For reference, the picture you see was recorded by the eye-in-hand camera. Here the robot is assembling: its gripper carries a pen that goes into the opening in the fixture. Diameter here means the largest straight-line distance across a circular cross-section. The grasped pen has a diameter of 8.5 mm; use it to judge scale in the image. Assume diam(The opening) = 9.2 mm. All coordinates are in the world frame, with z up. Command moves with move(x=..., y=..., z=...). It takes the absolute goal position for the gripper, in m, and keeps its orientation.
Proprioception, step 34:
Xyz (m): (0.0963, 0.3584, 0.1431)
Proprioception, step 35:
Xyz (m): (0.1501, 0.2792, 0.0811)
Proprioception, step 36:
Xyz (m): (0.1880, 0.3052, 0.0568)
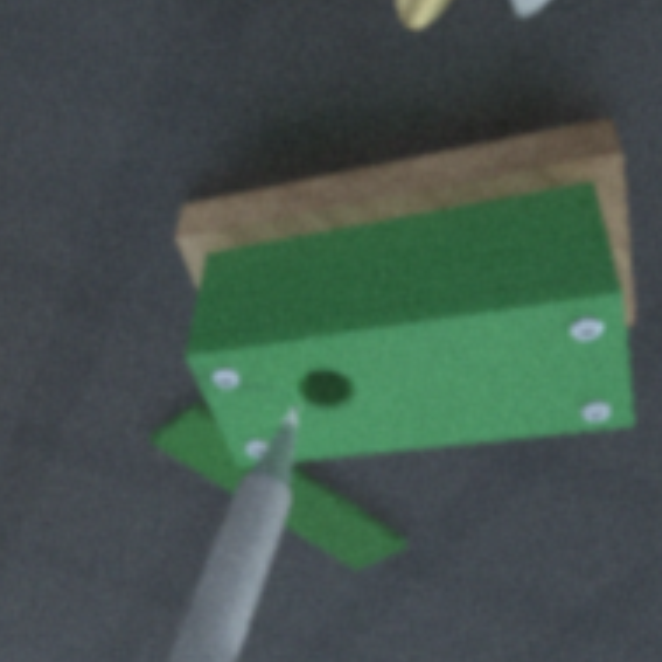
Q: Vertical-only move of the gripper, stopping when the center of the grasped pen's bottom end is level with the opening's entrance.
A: move(x=0.1880, y=0.3052, z=0.0542)

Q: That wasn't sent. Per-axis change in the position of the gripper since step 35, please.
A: (0.0379, 0.0260, -0.0243)

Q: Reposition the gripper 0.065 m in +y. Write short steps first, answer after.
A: Now at (0.1880, 0.3052, 0.0568)
Move by (0.0000, 0.0650, 0.0000)
x: 0.1880 + 0.0000 = 0.1880
y: 0.3052 + 0.0650 = 0.3702
z: 0.0568 + 0.0000 = 0.0568
=> move(x=0.1880, y=0.3702, z=0.0568)
